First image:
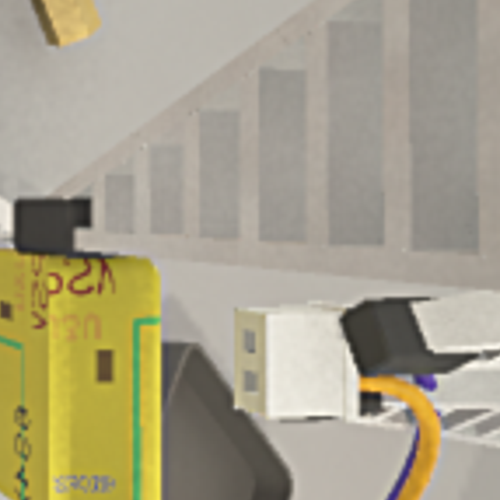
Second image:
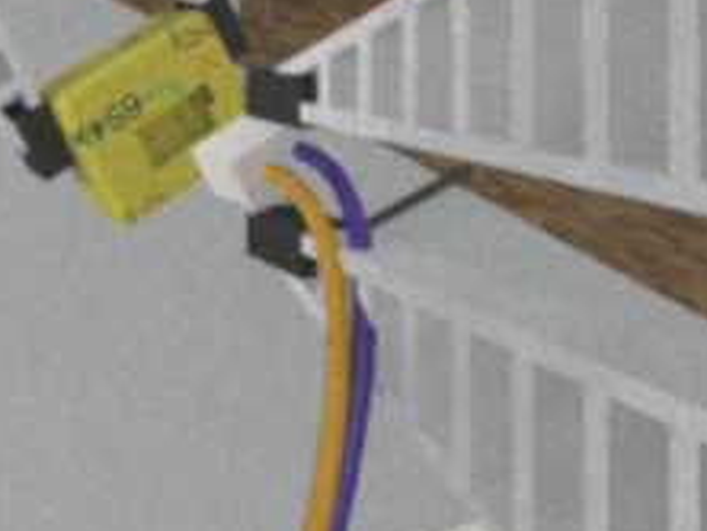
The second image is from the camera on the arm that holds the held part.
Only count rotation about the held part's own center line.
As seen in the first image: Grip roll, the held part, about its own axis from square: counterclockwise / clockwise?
clockwise
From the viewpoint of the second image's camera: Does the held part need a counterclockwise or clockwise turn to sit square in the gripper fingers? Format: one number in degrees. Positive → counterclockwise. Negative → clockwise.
-29
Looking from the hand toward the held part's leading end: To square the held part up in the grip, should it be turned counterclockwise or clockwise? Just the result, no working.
clockwise
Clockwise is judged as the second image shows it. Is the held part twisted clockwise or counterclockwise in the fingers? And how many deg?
counterclockwise, 29 deg
